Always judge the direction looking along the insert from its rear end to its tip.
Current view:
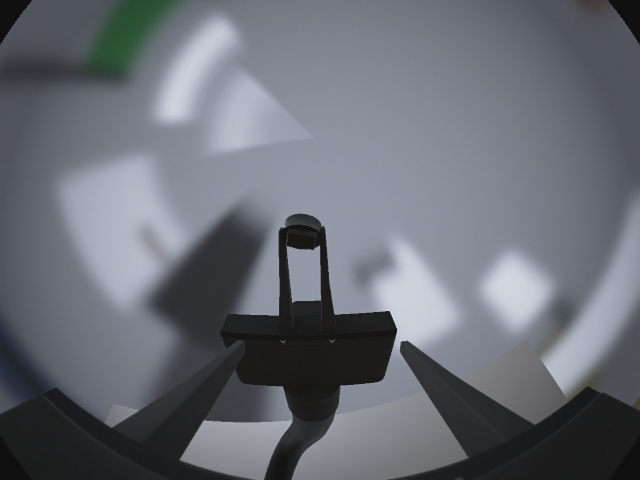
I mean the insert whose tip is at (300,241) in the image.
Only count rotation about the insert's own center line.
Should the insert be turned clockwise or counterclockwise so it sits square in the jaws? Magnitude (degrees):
clockwise, 10°

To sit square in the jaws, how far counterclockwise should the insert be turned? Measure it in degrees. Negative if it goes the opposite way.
-10
